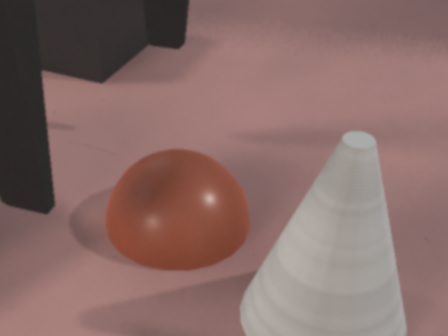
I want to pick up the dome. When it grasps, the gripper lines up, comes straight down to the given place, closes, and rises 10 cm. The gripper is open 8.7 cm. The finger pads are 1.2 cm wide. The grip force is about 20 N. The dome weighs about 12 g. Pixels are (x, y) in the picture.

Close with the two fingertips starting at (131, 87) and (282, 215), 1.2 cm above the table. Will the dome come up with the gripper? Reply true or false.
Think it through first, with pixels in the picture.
Way in: clear.
The fingers overlap it by 0.6 cm from their tips.
They only catch its edge, so the first finger pushes it aside.
Answer: false
